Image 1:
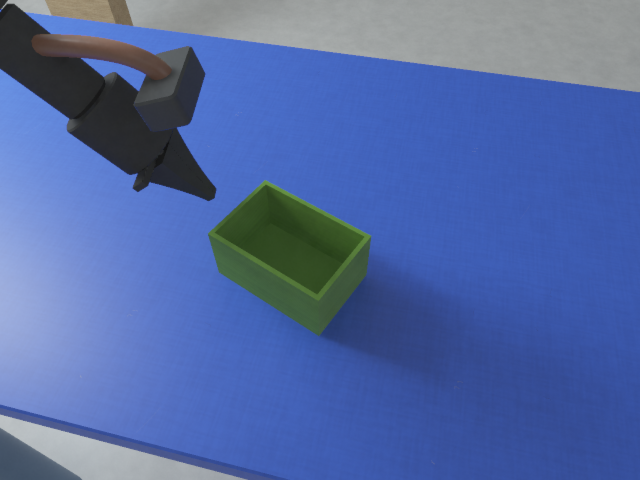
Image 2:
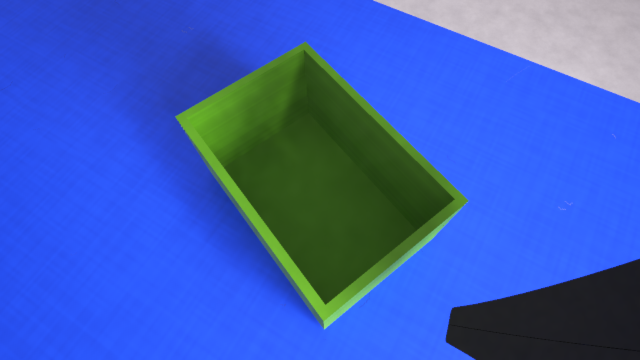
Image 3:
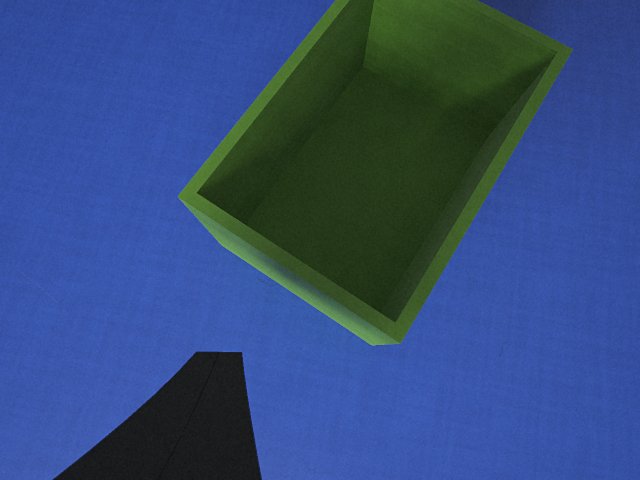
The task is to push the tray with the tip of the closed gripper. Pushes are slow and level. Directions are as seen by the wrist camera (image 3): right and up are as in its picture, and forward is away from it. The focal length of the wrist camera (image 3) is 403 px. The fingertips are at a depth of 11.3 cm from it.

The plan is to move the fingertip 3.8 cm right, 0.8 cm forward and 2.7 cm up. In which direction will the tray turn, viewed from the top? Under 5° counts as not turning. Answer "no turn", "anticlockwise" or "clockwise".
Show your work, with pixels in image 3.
The push goes from [220, 359] to [353, 262].
In image 3, it goes mostly right.
The center of mass is at [372, 166]. Projected to the push's height, it's at [383, 129].
The push's line passes below the center of mass.
Pushing right, below the center of mass, turns it counterclockwise.
Answer: anticlockwise

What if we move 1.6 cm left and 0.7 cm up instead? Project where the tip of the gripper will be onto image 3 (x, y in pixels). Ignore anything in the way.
[163, 334]

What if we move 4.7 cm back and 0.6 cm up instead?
[151, 409]

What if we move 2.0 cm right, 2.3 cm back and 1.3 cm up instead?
[287, 331]

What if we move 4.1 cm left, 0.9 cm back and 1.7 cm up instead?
[55, 302]
